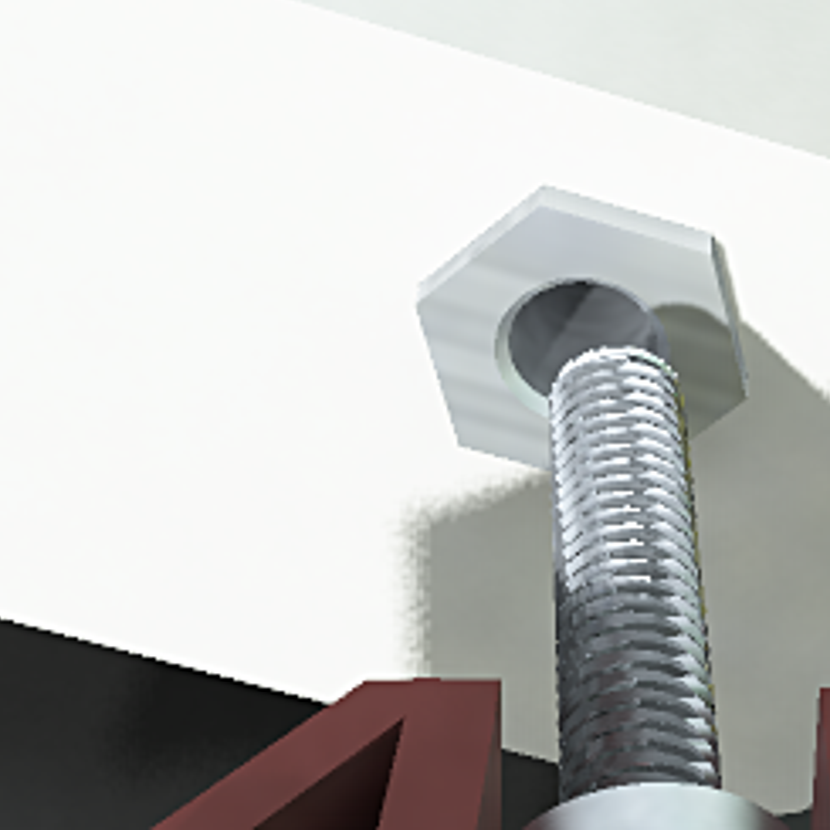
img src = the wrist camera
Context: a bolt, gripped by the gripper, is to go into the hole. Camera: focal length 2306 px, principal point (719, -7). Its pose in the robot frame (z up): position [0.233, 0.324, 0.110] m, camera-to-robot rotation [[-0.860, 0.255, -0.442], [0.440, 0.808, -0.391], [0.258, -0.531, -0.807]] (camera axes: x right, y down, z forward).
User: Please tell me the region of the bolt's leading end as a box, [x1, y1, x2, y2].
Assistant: [551, 343, 680, 445]

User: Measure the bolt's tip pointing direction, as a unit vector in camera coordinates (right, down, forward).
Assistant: [-0.08, -0.50, 0.86]

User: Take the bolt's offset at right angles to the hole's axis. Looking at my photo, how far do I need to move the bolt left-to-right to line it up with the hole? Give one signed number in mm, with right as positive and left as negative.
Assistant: -1.8 mm

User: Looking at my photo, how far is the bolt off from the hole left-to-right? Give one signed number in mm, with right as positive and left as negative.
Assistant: +1.8 mm

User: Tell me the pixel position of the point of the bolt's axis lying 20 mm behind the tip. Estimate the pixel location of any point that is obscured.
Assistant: (639, 750)

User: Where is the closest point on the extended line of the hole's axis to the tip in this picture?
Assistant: (570, 441)

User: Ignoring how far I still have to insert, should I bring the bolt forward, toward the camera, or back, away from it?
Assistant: I should bring it back.

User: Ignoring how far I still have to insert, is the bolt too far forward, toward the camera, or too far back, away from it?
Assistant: It's too far forward.

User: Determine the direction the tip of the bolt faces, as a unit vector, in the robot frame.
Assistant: [-0.44, -0.78, -0.45]

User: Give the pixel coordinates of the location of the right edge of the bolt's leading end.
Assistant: (680, 397)

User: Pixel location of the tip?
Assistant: (615, 395)

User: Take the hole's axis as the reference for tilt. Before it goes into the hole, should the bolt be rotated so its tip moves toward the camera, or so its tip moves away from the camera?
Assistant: It should be rotated so its tip moves away from the camera.

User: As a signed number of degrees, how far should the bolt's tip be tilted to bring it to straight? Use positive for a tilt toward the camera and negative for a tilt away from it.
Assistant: -5°

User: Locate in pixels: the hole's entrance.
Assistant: (582, 352)

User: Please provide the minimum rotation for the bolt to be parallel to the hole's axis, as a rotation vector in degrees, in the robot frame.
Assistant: [5, 1, -6]

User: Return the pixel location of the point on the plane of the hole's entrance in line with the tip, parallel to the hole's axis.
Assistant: (624, 307)

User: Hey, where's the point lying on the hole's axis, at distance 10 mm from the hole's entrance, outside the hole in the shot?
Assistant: (564, 482)

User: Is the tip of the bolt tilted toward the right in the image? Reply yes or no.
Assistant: no
